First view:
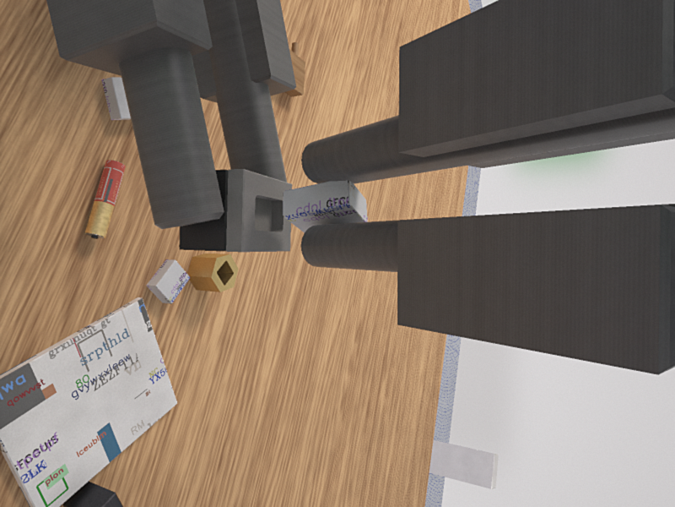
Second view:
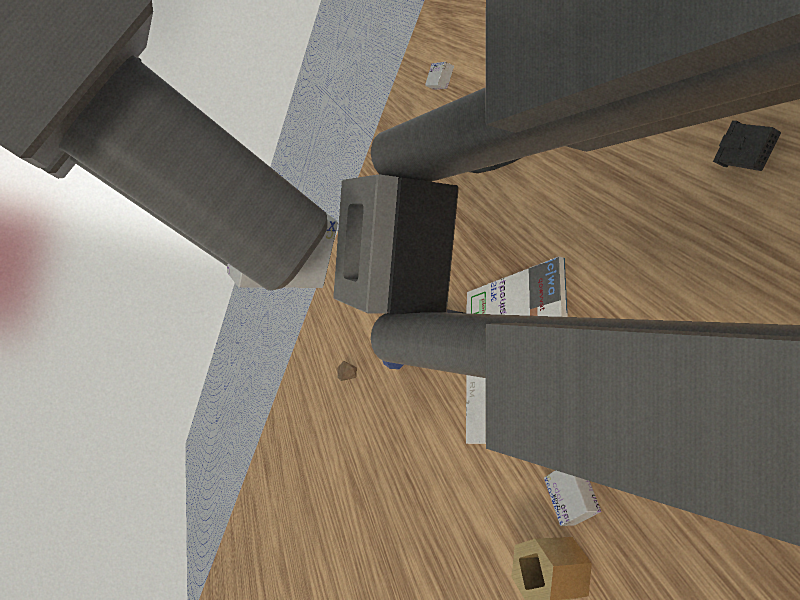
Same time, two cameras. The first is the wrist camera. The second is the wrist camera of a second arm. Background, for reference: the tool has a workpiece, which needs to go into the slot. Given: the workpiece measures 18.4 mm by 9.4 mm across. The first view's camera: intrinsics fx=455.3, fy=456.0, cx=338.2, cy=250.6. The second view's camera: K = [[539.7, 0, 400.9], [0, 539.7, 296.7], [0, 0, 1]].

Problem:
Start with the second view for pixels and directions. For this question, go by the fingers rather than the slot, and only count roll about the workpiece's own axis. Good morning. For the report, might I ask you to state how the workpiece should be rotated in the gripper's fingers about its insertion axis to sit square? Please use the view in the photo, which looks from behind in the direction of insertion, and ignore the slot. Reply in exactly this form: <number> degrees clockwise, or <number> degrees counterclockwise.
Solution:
18 degrees counterclockwise
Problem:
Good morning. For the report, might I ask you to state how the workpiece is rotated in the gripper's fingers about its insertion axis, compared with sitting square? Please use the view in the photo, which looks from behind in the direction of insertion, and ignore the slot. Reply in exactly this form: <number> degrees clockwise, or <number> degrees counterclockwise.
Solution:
18 degrees clockwise
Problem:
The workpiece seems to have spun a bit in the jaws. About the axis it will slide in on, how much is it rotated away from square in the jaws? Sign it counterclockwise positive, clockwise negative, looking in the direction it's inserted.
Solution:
-18°
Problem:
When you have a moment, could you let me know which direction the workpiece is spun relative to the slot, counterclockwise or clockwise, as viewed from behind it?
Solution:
Clockwise
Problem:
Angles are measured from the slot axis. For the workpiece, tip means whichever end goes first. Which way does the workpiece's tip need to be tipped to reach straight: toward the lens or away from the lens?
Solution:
Toward the lens, by 11°.
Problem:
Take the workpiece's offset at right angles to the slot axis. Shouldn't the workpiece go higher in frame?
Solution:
Yes
